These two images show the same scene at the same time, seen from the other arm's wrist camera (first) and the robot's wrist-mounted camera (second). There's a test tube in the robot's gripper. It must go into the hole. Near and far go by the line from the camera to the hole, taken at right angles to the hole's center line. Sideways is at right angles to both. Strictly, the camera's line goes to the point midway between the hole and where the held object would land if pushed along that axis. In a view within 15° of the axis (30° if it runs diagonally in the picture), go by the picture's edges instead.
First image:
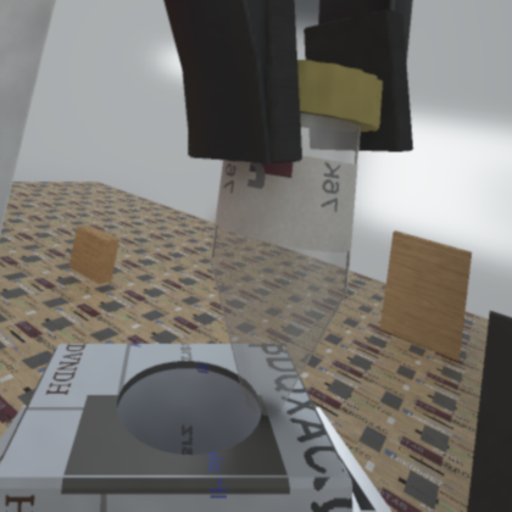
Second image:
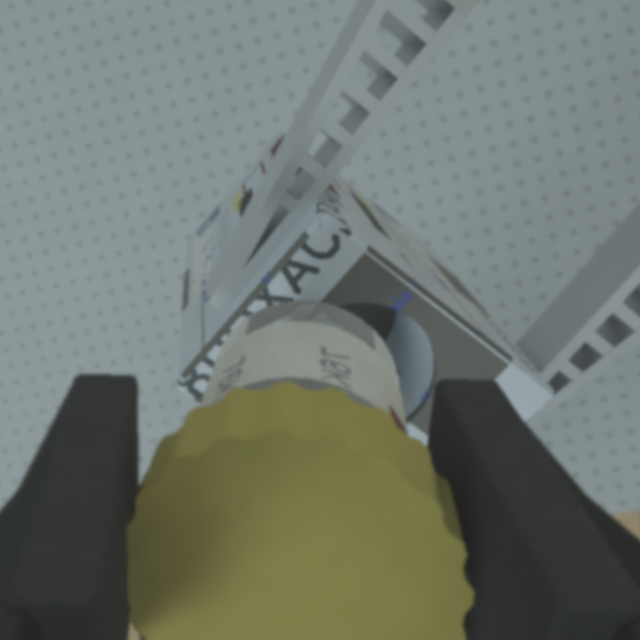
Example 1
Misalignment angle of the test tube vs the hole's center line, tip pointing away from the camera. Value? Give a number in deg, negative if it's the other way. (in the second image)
+5
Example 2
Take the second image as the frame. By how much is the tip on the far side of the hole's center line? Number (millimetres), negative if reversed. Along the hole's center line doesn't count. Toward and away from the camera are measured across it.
-14
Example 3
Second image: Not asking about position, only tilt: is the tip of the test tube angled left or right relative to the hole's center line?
right
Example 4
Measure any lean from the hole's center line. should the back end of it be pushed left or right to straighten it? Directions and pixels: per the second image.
right
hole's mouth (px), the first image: [188, 400]
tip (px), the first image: [262, 405]
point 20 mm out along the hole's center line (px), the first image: [188, 299]
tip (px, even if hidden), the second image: [309, 322]
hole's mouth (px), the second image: [358, 374]
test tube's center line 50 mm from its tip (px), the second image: [296, 483]
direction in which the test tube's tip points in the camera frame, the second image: [0.16, -0.27, 0.95]
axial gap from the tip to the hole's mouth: 1 mm
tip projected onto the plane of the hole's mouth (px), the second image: [308, 320]
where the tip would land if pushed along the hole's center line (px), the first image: [262, 409]
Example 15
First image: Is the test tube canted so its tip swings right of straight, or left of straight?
Left
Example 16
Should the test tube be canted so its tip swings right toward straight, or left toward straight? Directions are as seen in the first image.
Right
